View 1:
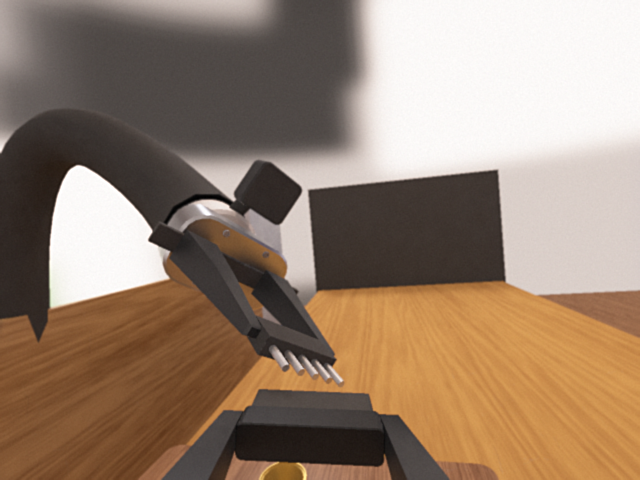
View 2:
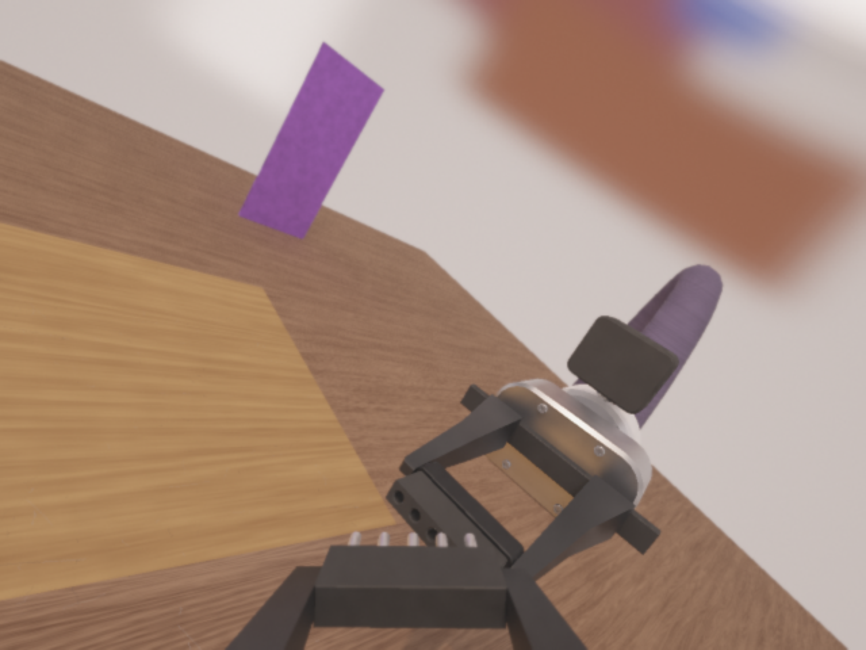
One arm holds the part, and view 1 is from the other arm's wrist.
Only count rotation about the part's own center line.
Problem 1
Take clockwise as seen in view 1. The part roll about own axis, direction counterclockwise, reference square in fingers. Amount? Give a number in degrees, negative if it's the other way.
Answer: 0
